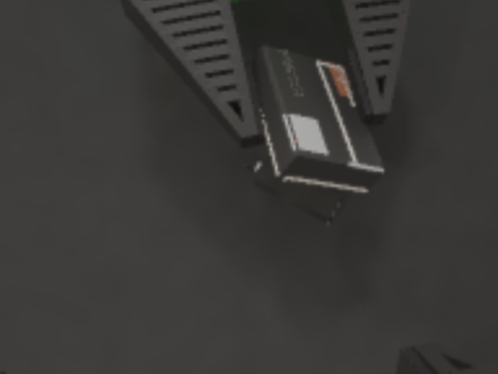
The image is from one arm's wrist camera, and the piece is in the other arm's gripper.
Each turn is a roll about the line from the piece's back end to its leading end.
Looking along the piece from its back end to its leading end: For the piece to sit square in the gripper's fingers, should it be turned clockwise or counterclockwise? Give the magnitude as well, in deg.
Clockwise, 30°

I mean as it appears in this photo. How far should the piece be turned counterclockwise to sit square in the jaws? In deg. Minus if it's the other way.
+30

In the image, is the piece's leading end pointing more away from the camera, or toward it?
Toward

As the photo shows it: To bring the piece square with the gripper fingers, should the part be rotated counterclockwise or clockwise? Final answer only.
Counterclockwise
